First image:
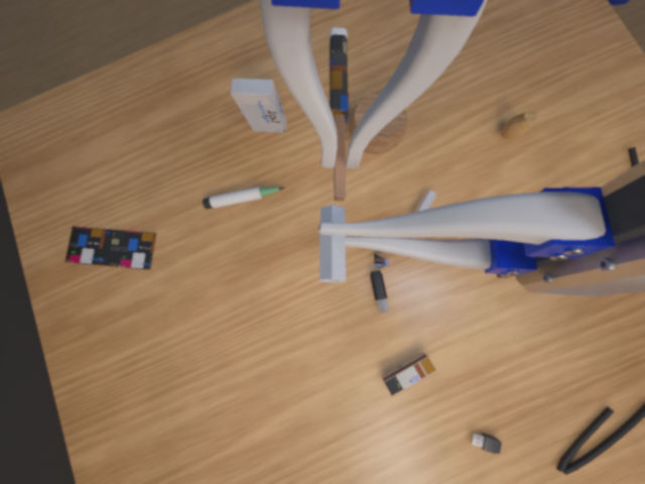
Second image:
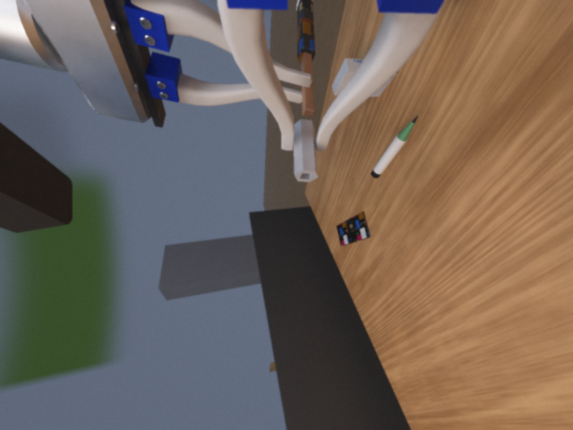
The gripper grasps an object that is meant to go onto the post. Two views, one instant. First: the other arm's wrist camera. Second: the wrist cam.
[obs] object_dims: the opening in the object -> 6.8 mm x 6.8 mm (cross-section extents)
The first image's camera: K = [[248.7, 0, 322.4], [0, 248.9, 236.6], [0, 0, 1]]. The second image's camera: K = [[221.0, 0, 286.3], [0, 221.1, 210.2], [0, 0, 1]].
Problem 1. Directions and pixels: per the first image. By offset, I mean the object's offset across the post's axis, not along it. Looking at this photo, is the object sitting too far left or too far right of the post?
It's sitting too far left.
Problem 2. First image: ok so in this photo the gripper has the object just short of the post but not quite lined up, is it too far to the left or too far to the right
too far to the left
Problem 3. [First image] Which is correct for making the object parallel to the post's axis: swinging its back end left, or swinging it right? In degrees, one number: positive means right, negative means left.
0
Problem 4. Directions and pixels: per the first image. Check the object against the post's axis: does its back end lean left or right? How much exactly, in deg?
0 degrees
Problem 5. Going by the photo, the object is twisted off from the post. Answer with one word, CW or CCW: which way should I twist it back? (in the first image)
CW
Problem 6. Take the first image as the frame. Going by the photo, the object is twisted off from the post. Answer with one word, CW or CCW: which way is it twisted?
CCW
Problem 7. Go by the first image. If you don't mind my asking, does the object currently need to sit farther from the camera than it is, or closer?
farther
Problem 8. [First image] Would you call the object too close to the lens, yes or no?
Yes
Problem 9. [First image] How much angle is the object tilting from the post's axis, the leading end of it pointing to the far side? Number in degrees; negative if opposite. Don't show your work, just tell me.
-1
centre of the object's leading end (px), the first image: (332, 210)
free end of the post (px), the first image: (339, 199)
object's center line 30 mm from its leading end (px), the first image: (332, 263)
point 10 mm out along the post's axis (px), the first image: (340, 215)
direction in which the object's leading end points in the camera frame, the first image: [0.01, -0.96, 0.29]
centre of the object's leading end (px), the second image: (303, 126)
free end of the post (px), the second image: (308, 113)
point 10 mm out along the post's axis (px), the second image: (308, 125)
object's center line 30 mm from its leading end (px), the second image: (305, 164)
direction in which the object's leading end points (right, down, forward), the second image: [-0.01, -0.93, 0.37]
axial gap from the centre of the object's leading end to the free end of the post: 8 mm
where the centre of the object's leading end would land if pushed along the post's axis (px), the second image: (303, 117)
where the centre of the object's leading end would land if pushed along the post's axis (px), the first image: (332, 197)
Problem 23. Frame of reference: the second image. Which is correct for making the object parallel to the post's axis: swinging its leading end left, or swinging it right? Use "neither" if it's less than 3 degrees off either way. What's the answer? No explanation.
neither
